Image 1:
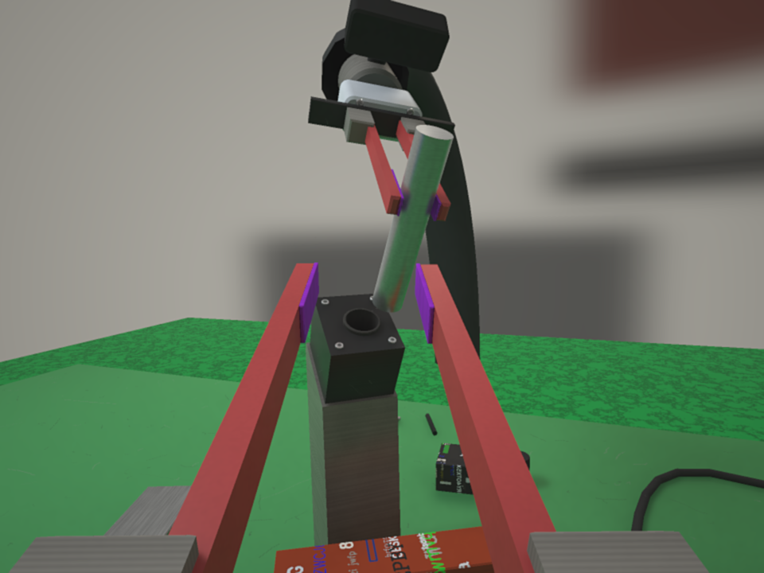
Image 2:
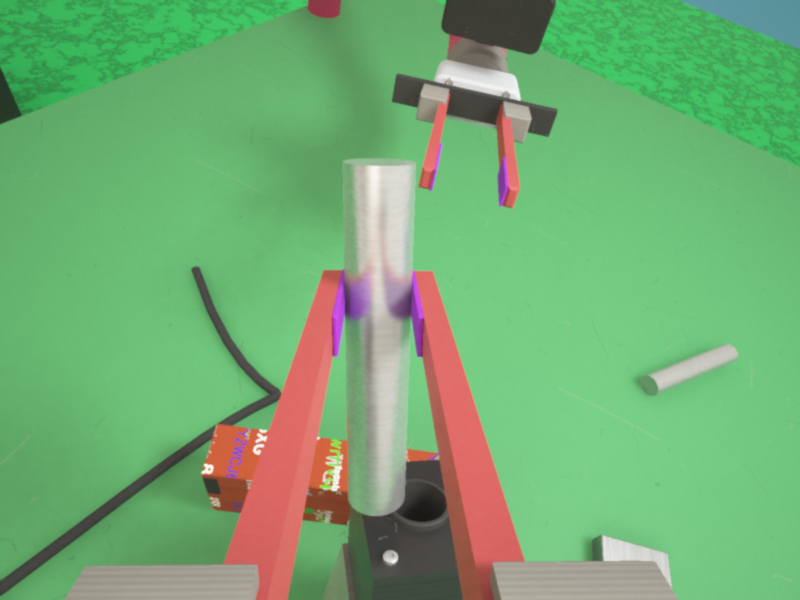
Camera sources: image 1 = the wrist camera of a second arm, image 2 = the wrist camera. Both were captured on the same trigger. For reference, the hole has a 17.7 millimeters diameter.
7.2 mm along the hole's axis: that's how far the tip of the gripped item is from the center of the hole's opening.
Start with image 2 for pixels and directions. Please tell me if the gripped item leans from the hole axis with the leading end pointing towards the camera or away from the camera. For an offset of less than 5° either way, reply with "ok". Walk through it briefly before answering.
Leading end at (376, 494)
50 mm back along its center line: (377, 338)
If it were straight, that would be at (389, 337)
The difference has a component of 1.4 px towards the camera
At about 1.64 px/mm, that's 1.4 / 1.64 = 0.9 mm
Its tail end leans asin(0.9 / 50) = 1° that way, so its leading end points away from the camera
=> ok
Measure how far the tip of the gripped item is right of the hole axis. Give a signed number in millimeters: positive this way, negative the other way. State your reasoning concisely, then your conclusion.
Leading end at (376, 494), hole at (418, 500)
Gap along the axis ≈ 7.2 mm
Pushed straight in, it lands at (374, 514)
Its miss has a component of 42.1 px left
Scale that way ≈ 3.31 px/mm
Offset = 42.1 / 3.31 = 12.7 mm
=> -12.7
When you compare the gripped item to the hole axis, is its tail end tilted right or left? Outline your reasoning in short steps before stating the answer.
Leading end at (376, 494)
50 mm back along its center line: (377, 338)
If it were straight, that would be at (389, 337)
The difference has a component of 11.9 px left
At about 3.88 px/mm, that's 11.9 / 3.88 = 3.1 mm
Its tail end leans asin(3.1 / 50) = 4° that way, so its leading end points right
=> left
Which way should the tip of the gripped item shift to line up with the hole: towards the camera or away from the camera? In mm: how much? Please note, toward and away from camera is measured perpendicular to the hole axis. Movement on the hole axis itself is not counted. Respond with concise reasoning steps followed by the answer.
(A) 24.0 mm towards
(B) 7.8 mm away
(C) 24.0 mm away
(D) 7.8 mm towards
Image 2: leading end at (376, 494), hole at (418, 500)
Image 1: leading end at (387, 302), hole at (362, 319)
Let g be the gap along the axis, d the offset away from image 2's camera, and s the offset to the right in image 2
s ≈ -12.7 mm
In image 2 it looks -0.2 mm out along the axis: 0.75 g + 0.66 d + 0.03 s = -0.2
In image 1 it looks 11.4 mm out along the axis: 0.76 g - 0.65 d - 0.07 s = 11.4
Solving: g = 7.1 mm, d = -7.8 mm
=> B
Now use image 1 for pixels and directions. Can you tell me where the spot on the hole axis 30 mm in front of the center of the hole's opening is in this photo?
(369, 274)
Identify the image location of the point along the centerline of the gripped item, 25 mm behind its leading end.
(397, 264)
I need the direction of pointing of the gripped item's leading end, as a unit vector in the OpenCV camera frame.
[-0.21, 0.79, 0.57]
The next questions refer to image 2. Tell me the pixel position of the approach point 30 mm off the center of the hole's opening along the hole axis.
(428, 417)
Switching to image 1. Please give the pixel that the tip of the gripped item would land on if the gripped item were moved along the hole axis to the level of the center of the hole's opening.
(385, 312)
